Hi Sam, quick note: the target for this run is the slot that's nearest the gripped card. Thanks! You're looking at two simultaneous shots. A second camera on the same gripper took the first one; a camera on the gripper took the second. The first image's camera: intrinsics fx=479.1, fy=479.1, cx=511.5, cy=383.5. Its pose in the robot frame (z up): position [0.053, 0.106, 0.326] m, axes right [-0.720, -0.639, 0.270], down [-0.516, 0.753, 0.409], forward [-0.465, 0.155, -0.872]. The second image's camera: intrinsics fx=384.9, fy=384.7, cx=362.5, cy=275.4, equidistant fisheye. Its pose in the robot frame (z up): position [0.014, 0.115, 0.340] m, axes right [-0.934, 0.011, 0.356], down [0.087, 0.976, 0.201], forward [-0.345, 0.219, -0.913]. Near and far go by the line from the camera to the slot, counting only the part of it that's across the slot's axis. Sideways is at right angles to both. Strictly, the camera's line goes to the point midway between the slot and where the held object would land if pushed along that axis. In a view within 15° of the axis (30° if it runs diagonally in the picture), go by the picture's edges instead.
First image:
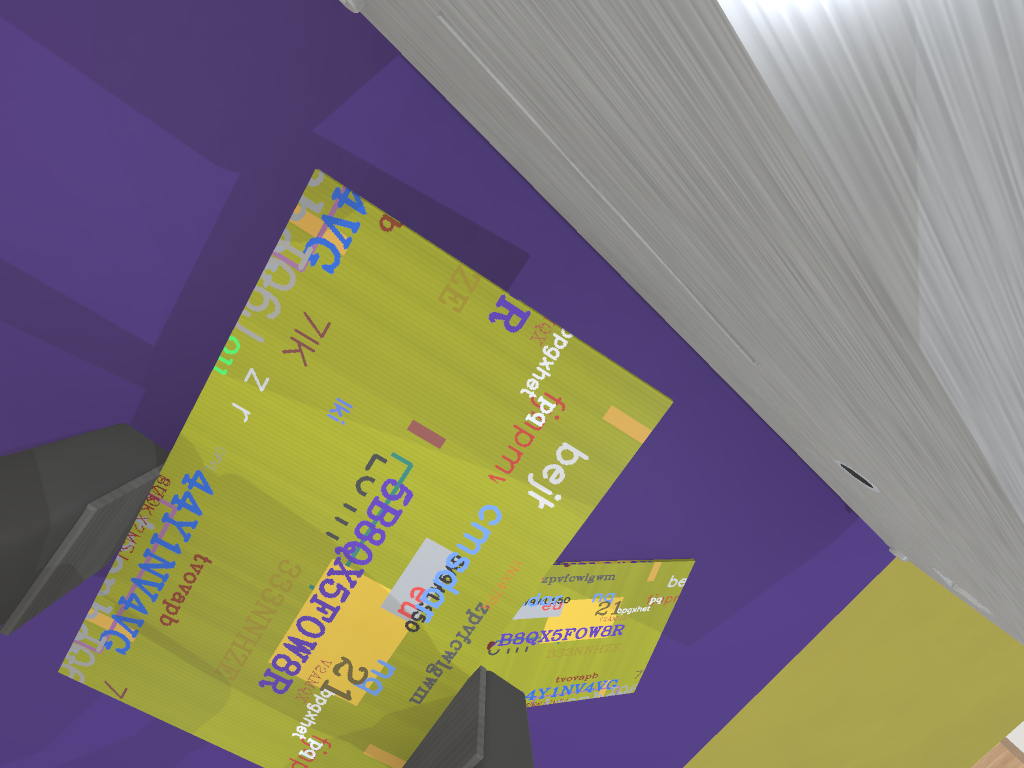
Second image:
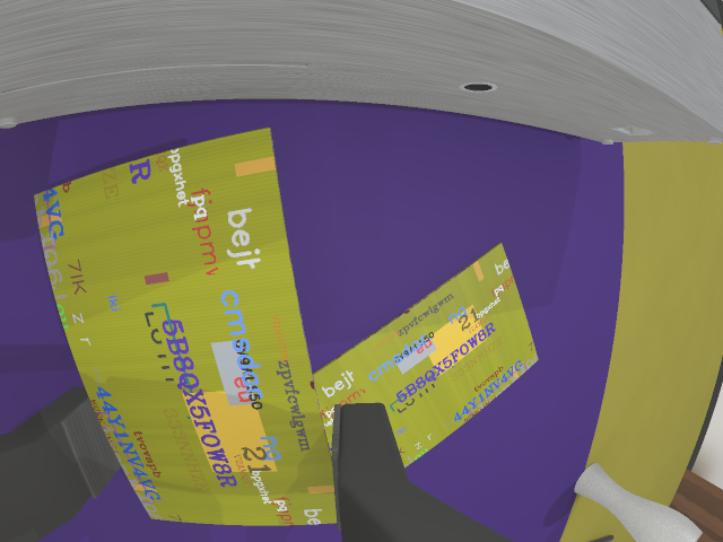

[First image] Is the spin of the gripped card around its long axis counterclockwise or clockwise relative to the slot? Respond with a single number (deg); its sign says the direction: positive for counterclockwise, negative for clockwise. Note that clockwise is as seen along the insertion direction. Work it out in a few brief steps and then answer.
Across its tip, its midline runs from x=327, y=175 to x=664, y=394
Matched to the slot, that would run from x=310, y=167 to x=639, y=376
So it's rolled about 19° counterclockwise
Final answer: 19
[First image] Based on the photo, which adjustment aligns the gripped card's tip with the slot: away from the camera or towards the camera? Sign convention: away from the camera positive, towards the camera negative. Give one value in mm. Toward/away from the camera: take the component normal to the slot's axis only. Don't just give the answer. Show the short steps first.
The first image: tip at x=505, y=290, slot at x=637, y=232
The second image: tip at x=130, y=161, slot at x=142, y=68
Let g be the gap along the axis, d the offset away from the first image's camera, and s the offset to the right in the first image
s ≈ -7.6 mm
In the first image it looks 15.4 mm out along the axis: 0.97 g + 0.23 d + 0.02 s = 15.4
In the second image it looks -1.8 mm across the axis (right is positive): 0.58 d + 0.81 s = -1.8
Solving: g = 14.3 mm, d = 7.5 mm
Final answer: -7.5
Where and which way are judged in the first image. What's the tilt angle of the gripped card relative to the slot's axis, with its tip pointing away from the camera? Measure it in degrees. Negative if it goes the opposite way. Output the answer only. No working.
-1
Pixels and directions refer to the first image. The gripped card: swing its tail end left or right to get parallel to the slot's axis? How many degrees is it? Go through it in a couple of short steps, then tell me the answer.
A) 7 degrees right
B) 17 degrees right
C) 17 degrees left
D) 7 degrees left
Tip at x=505, y=290
50 mm back along its center line: x=323, y=580
If it were straight, that would be at x=285, y=561
The difference has a component of 41.6 px right
At about 6.86 px/mm, that's 41.6 / 6.86 = 6.1 mm
Its tail end leans asin(6.1 / 50) = 7° that way, so its tip points left
Final answer: D
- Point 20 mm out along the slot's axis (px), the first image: x=520, y=371
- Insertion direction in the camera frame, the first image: [0.64, -0.75, -0.15]
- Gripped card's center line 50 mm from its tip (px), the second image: x=191, y=409
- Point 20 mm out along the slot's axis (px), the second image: x=140, y=190
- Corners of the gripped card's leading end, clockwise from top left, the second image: x=37, y=193, x=261, y=128, x=262, y=129, x=40, y=193
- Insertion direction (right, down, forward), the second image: [-0.01, -0.98, -0.22]
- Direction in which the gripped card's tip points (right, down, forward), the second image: [-0.13, -0.96, -0.24]
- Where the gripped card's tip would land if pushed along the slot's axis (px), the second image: x=132, y=86
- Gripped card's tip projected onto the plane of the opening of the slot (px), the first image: x=578, y=201
